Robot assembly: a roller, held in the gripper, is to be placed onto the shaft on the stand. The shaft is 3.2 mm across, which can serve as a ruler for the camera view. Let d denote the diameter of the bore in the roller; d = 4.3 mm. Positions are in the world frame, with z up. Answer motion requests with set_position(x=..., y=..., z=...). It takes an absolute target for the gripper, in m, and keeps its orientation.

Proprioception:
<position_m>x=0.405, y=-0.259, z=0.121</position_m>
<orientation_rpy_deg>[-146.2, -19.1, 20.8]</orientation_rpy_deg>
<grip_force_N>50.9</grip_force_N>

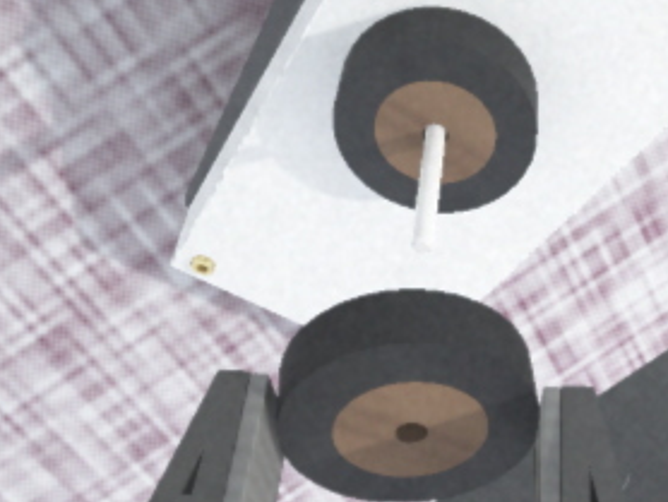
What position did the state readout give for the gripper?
x=0.405, y=-0.259, z=0.121
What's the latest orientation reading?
[-146.2, -19.1, 20.8]
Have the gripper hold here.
set_position(x=0.405, y=-0.259, z=0.121)
